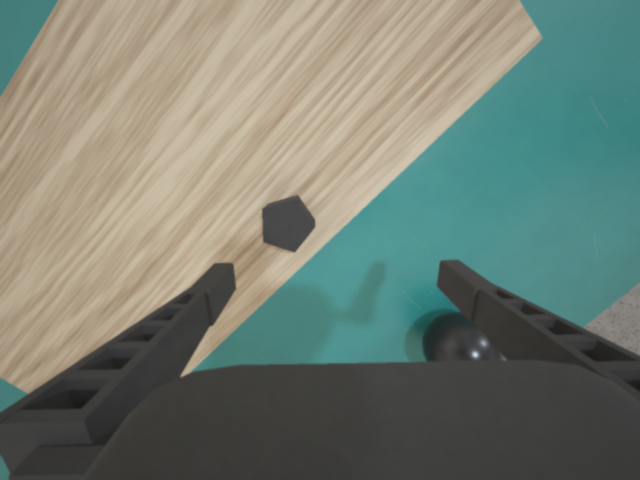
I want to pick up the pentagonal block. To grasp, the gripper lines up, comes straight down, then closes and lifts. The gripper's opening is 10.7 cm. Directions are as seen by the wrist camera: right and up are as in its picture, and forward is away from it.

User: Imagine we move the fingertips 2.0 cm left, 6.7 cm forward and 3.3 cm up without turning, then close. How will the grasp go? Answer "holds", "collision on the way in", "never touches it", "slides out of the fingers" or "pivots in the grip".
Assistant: holds

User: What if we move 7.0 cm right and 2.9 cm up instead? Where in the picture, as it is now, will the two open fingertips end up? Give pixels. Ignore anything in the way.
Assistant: (367, 222) and (569, 219)

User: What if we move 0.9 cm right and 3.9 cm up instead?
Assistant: (252, 203) and (454, 200)
